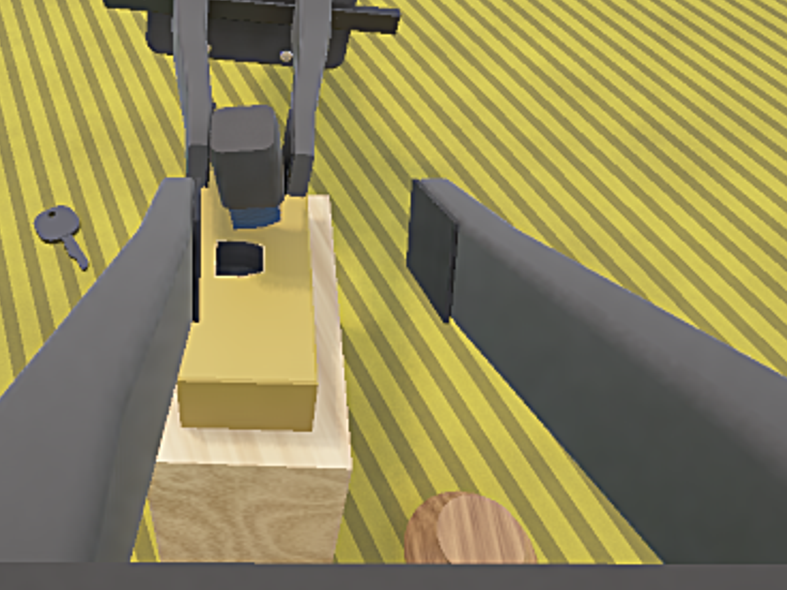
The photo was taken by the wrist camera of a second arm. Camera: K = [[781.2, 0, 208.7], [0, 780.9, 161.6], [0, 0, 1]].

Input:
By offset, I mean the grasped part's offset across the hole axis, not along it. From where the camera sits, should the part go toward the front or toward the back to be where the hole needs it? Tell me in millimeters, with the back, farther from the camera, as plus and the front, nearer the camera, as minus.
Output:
-9 mm
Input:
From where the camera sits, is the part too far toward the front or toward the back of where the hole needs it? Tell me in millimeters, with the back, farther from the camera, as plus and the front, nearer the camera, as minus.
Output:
+9 mm
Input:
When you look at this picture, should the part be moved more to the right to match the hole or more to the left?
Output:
left
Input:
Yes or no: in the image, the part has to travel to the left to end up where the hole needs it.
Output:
Yes
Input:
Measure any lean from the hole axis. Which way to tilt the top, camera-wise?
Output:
Away from the camera.
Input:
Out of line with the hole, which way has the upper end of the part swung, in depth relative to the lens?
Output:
Toward the lens
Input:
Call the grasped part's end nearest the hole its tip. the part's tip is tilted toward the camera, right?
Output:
no
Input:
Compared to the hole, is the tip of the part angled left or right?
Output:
Right.
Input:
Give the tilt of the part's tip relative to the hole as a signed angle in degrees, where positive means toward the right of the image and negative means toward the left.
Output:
+7°
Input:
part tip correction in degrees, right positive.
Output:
-7
